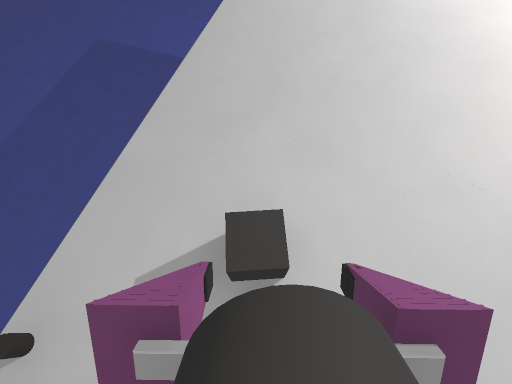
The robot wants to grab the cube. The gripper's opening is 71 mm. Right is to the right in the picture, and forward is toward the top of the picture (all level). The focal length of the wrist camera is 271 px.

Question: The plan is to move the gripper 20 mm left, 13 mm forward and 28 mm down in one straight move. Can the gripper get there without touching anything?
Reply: Yes.

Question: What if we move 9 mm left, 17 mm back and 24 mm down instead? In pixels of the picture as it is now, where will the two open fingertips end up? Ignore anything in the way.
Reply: (202, 309) and (319, 311)

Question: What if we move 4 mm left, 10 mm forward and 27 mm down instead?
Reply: (213, 265) and (321, 266)
